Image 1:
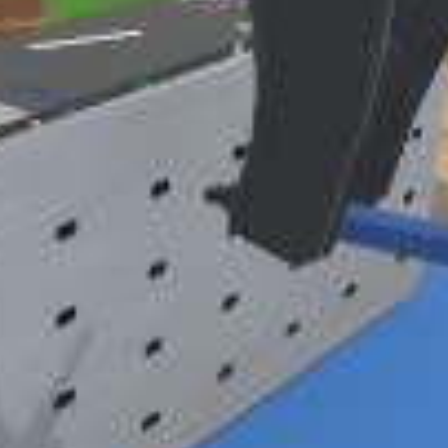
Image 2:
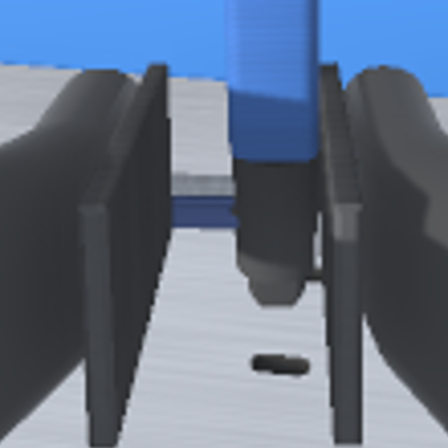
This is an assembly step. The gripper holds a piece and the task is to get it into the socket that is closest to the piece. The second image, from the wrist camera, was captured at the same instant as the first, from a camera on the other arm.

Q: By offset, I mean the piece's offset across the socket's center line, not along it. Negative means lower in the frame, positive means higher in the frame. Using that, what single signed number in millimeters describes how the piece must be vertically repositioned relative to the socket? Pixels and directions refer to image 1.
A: -1.2 mm
